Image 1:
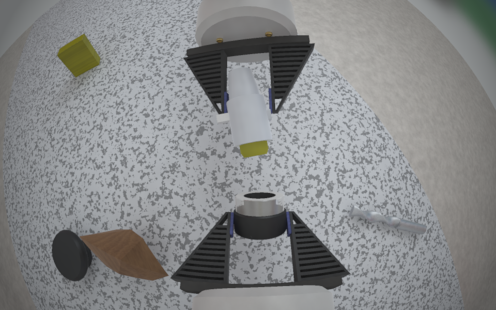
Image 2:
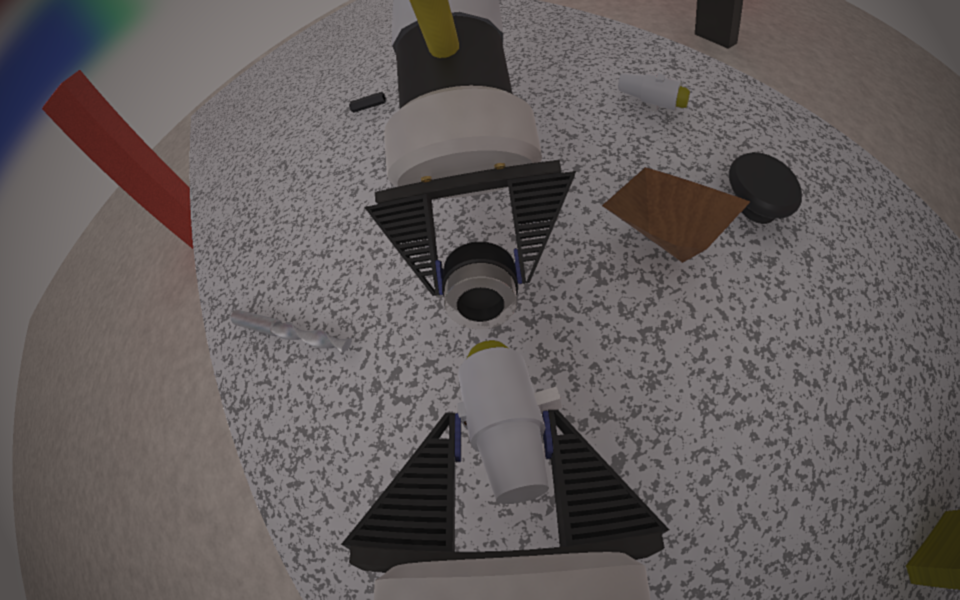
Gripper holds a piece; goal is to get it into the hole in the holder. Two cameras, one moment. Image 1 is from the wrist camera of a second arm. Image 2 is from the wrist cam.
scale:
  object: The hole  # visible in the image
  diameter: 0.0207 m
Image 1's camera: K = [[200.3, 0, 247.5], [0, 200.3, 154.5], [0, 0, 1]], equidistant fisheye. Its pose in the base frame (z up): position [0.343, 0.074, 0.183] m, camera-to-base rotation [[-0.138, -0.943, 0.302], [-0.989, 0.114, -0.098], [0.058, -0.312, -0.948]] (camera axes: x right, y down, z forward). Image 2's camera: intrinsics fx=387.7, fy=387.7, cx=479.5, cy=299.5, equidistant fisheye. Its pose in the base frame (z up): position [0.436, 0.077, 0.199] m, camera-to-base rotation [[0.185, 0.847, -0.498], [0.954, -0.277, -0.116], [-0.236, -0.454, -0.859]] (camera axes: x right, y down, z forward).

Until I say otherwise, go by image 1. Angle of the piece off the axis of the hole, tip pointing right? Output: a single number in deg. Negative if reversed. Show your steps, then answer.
Tip at (255, 155)
50 mm back along its center line: (241, 82)
If it were straight, that would be at (253, 81)
The difference has a component of 11.5 px left
At about 1.49 px/mm, that's 11.5 / 1.49 = 7.7 mm
Its tail end leans asin(7.7 / 50) = 9° that way, so its tip points right
Final answer: 9

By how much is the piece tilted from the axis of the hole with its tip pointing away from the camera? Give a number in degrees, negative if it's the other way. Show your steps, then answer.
If it were straight, the piece would be seen about 90° from end-on
It's seen about 90° from end-on
Its tail end leans 90 - 90 = 0°
Final answer: 0

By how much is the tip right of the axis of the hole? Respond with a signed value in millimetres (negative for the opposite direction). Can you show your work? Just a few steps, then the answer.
Tip at (255, 155), hole at (259, 195)
Gap along the axis ≈ 25.3 mm
Pushed straight in, it lands at (256, 194)
Its miss has a component of 3.2 px left
Scale that way ≈ 1.55 px/mm
Offset = 3.2 / 1.55 = 2.1 mm
Final answer: -2.1

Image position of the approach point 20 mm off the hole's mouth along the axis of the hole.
(259, 164)

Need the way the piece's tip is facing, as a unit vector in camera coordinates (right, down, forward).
[0.18, 0.98, -0.02]

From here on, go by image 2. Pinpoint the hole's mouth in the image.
(480, 305)

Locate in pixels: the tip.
(487, 353)

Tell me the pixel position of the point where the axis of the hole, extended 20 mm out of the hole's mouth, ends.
(481, 340)

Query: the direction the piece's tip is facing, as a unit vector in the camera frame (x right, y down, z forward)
[-0.17, -0.67, 0.73]

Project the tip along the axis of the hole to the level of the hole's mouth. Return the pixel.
(485, 307)
